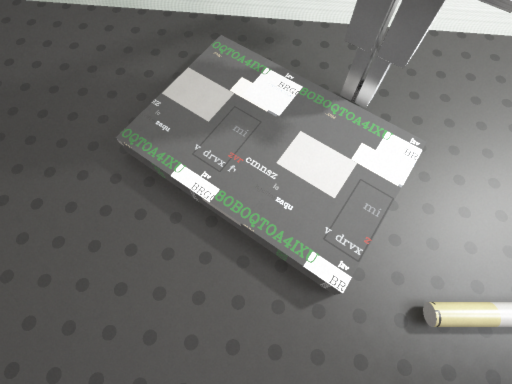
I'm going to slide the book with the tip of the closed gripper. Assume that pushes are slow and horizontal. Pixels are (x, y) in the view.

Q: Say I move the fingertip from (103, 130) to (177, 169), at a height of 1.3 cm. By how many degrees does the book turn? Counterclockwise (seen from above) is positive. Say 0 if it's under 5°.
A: 14
